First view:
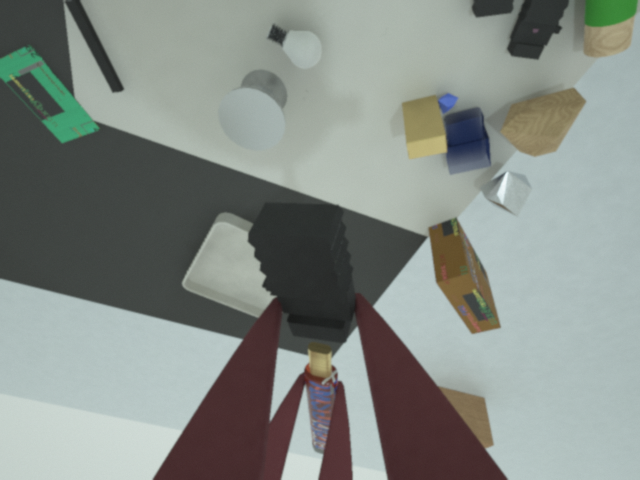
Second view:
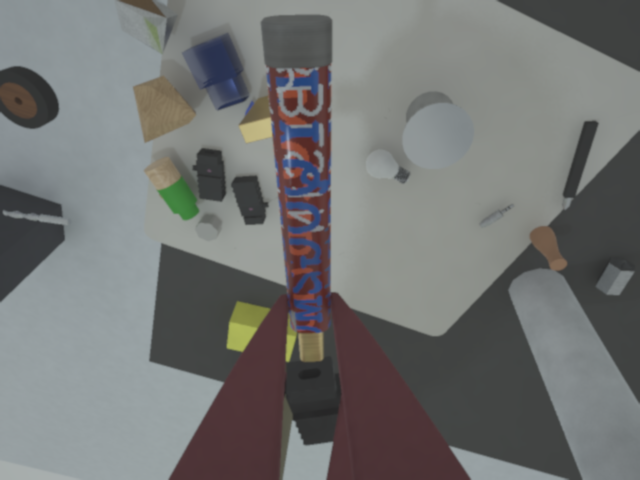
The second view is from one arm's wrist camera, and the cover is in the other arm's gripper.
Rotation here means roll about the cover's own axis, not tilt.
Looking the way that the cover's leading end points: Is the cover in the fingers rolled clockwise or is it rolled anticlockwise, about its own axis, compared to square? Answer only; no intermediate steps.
Clockwise
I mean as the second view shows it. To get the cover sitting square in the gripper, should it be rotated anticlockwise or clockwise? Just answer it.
Clockwise
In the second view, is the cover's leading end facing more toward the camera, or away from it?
Toward
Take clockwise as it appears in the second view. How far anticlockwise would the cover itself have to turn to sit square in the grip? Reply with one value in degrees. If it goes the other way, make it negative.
-17
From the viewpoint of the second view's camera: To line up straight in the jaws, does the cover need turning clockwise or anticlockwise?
Clockwise
